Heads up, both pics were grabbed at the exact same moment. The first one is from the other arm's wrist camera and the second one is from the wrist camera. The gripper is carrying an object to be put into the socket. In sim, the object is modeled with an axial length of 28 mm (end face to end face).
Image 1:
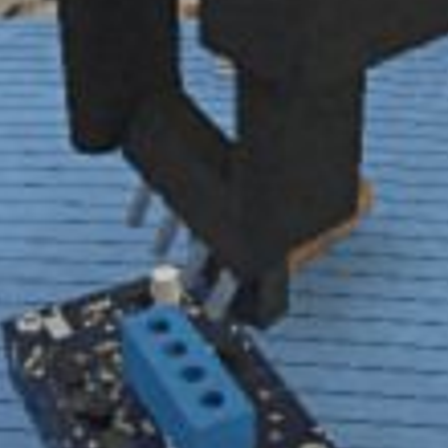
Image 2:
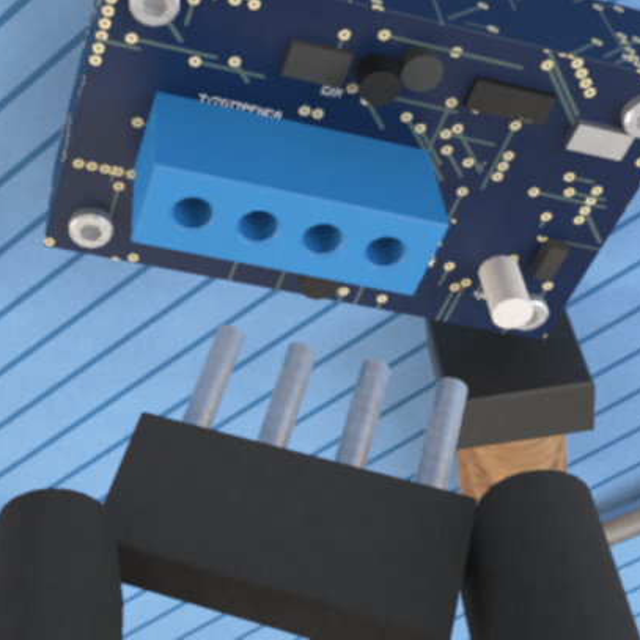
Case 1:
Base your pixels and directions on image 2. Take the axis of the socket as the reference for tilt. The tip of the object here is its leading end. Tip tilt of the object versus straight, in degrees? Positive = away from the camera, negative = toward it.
-7°
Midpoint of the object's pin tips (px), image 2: (338, 359)
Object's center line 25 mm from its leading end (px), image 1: (216, 166)
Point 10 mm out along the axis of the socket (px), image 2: (297, 293)
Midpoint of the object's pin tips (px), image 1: (171, 266)
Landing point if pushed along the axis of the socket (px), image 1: (176, 348)
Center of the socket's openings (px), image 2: (290, 235)
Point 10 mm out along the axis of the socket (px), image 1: (181, 318)
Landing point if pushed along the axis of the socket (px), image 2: (321, 242)
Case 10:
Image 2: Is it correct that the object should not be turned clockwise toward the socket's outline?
No
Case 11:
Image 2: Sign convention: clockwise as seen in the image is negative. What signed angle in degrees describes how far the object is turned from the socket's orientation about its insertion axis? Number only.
17
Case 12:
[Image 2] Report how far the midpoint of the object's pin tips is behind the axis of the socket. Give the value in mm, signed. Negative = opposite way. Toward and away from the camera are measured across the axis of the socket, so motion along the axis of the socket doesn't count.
1.8
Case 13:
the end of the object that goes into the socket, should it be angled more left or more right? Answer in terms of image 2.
left
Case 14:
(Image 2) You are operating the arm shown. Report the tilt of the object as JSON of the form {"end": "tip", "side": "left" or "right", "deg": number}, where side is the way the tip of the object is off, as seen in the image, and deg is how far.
{"end": "tip", "side": "right", "deg": 21}
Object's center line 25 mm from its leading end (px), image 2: (273, 576)
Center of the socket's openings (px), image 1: (184, 359)
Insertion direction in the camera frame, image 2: [-0.03, -0.61, 0.79]
